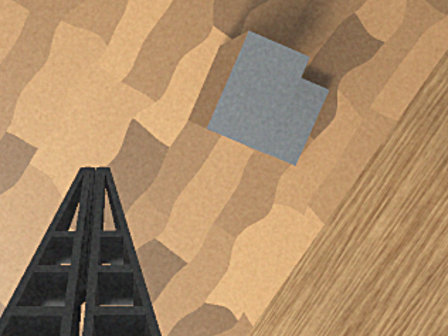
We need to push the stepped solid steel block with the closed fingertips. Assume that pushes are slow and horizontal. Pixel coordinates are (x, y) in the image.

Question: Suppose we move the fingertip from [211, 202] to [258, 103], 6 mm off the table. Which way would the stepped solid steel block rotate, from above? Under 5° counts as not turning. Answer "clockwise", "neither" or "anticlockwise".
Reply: anticlockwise

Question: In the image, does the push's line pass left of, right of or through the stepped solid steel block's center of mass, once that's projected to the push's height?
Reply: Right of it

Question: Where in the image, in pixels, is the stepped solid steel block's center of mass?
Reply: [246, 96]

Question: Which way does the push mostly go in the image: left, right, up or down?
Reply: up
